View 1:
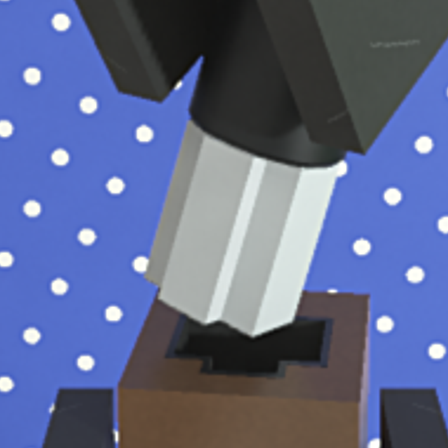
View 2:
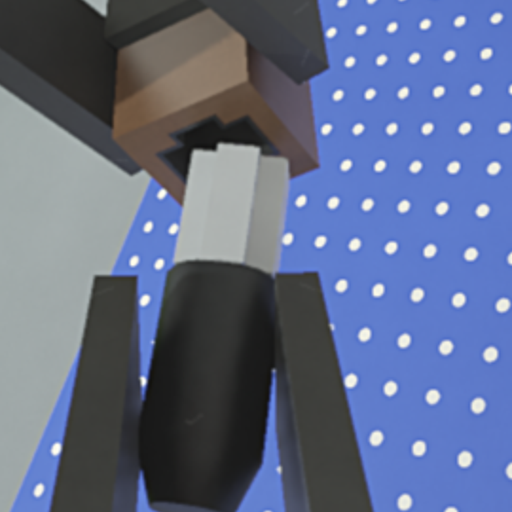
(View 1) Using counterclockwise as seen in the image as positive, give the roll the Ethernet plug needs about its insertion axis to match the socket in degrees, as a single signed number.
27
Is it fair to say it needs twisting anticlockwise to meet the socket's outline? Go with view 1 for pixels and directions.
Yes
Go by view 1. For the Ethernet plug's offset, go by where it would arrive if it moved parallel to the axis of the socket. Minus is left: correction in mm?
3 mm
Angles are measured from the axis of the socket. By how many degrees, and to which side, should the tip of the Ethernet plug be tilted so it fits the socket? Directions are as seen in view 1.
16° to the right
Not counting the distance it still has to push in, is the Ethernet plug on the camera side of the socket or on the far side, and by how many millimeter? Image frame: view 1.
On the far side, 1 mm.
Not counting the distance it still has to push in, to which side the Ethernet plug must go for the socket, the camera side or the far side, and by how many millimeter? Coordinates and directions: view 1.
To the camera side, 1 mm.
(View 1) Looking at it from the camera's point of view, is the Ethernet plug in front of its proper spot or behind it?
behind
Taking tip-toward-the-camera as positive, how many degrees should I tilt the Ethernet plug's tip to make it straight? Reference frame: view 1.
-5 degrees
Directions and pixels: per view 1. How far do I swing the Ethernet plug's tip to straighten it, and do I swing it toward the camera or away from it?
5°, away from the camera
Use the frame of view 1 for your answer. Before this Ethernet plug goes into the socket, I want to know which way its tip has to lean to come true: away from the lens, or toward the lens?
Away from the lens
